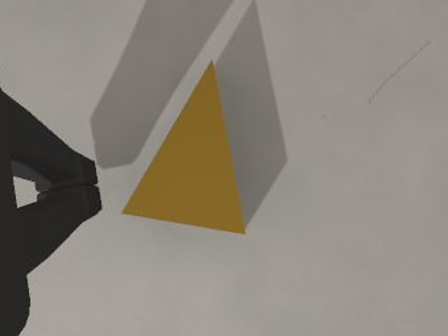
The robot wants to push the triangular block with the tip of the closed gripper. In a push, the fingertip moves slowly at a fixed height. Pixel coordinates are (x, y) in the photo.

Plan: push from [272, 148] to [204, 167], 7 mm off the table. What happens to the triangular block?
It slides along with almost no turn.
